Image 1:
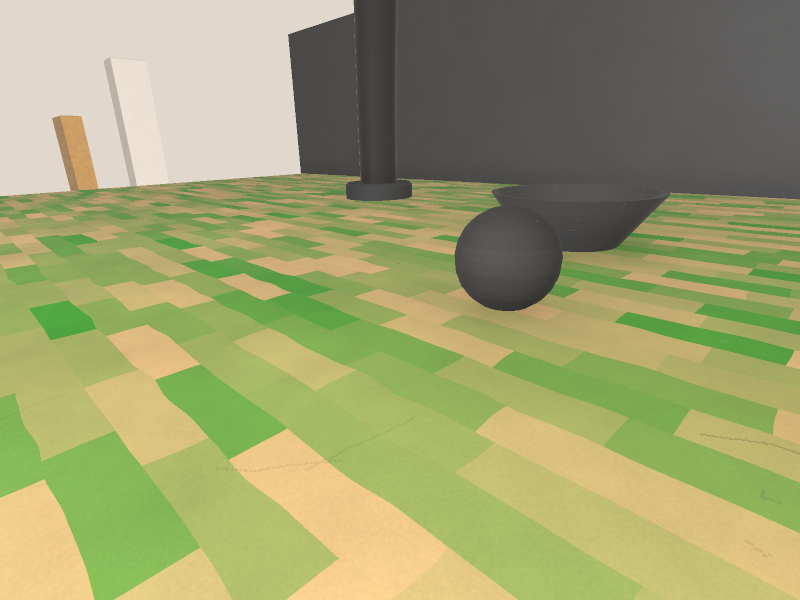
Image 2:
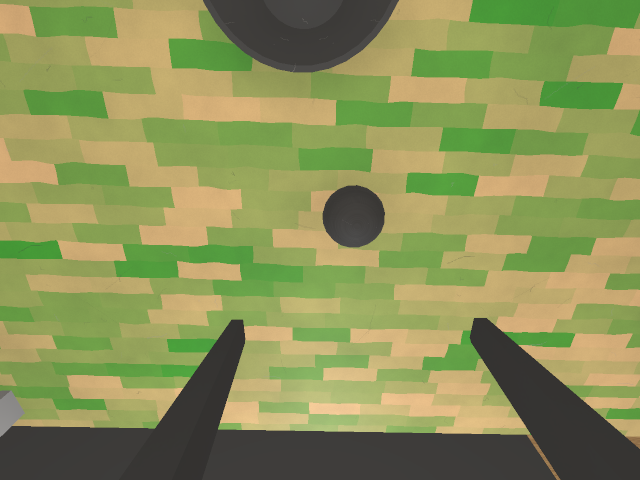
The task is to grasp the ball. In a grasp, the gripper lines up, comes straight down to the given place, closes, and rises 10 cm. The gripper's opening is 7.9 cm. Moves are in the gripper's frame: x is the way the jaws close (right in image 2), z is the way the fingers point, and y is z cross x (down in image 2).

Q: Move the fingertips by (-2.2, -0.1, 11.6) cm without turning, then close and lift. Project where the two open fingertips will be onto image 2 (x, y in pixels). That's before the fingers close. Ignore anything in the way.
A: (252, 223) and (363, 222)

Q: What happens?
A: A finger hits the ball on the way in.
